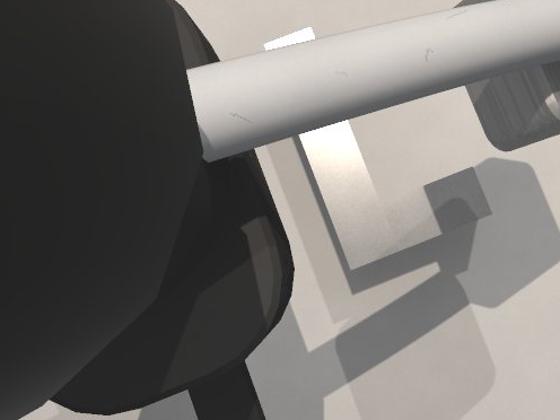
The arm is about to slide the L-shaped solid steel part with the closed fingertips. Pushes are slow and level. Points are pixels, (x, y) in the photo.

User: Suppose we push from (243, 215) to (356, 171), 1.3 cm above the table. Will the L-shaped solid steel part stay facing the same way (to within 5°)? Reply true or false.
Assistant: true
